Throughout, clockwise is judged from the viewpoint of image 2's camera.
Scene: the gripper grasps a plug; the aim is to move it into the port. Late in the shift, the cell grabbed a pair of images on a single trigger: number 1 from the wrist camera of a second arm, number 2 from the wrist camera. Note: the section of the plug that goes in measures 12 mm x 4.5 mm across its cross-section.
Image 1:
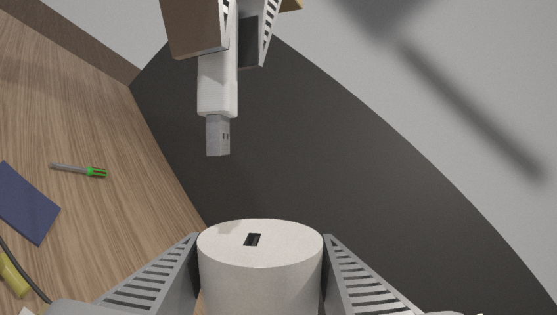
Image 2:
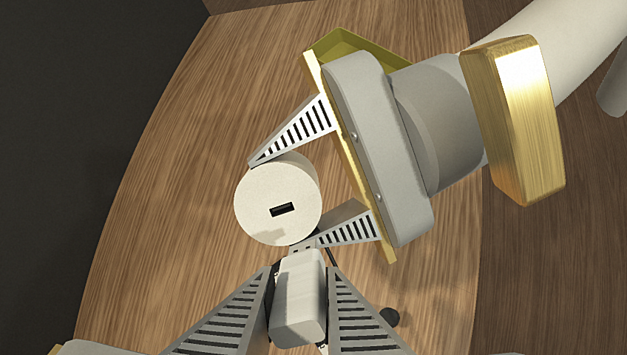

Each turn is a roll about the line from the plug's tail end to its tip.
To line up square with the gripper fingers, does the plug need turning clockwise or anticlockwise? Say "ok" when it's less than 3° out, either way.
clockwise
